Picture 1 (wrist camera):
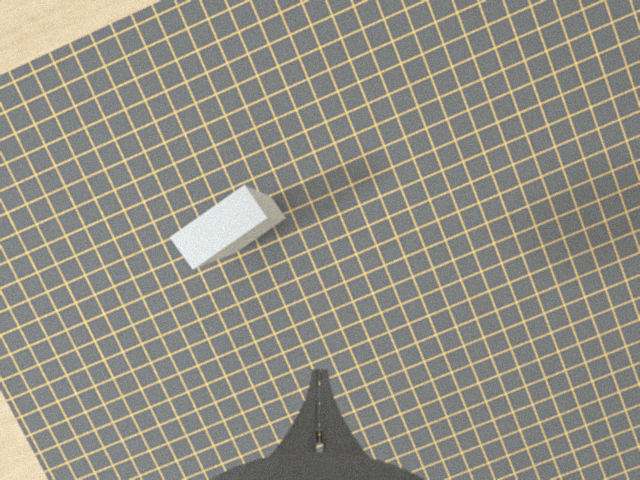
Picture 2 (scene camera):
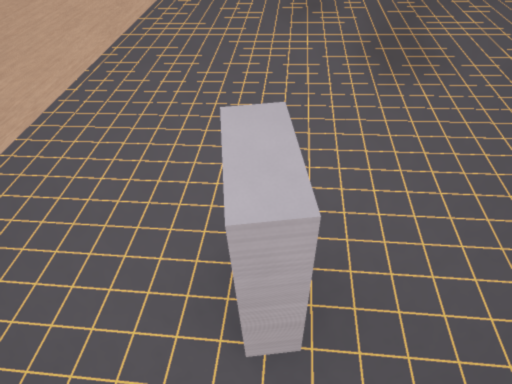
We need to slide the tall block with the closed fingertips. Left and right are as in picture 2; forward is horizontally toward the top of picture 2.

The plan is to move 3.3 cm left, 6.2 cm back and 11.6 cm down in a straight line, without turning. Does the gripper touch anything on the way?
No.
